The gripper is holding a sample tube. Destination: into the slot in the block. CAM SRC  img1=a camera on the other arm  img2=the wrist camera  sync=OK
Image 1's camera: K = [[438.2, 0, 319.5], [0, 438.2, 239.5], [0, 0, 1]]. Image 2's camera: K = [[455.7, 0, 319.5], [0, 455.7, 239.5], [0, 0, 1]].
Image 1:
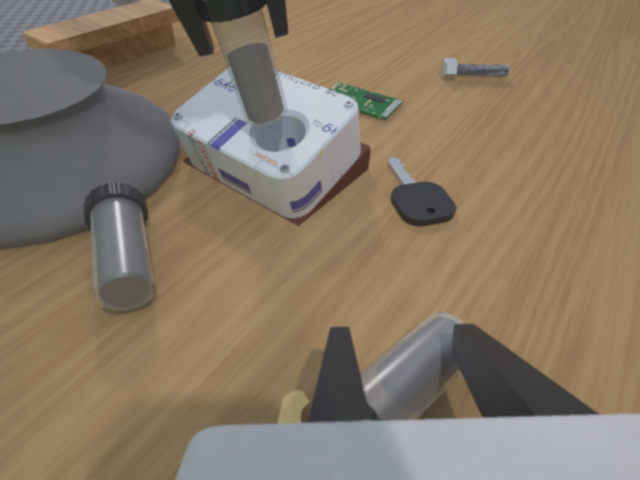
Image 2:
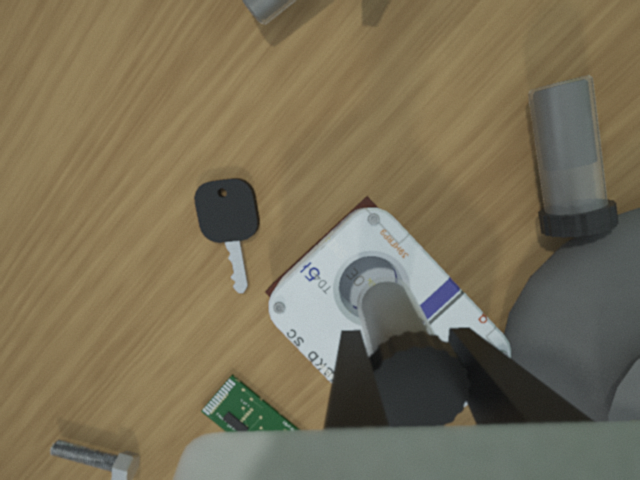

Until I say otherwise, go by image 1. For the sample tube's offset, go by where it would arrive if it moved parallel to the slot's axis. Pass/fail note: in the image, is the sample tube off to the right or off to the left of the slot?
Off to the left
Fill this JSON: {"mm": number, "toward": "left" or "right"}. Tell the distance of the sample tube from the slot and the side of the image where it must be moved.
{"mm": 3.6, "toward": "right"}
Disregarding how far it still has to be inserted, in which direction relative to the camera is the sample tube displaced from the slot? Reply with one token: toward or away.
away
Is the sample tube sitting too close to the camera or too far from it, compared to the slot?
Too far
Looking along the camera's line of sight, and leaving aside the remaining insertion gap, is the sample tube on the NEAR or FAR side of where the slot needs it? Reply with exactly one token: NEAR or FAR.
FAR
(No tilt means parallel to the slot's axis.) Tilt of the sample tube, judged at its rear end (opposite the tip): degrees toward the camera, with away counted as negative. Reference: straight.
-13°
